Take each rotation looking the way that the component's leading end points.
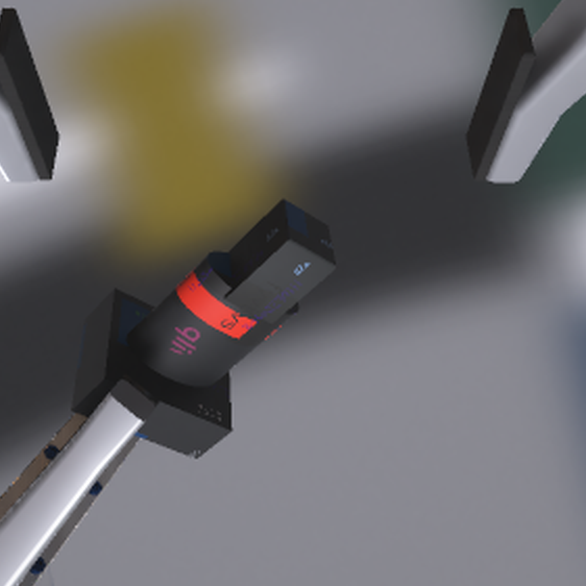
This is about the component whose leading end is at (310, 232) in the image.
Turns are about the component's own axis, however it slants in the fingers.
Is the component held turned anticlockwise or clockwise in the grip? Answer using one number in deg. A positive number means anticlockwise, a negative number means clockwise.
-28
